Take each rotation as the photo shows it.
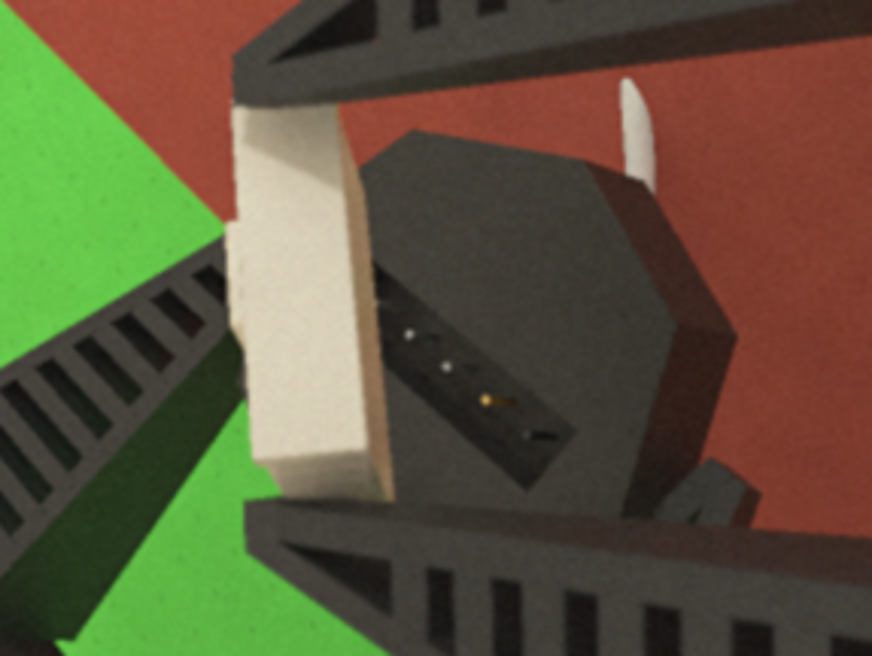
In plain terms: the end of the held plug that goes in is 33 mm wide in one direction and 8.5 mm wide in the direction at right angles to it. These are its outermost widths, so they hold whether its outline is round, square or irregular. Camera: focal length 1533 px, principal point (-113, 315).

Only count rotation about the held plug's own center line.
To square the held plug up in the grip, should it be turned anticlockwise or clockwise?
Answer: clockwise
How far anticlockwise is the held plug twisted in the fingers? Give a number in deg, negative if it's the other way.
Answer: 7
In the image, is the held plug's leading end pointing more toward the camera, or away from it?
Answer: away
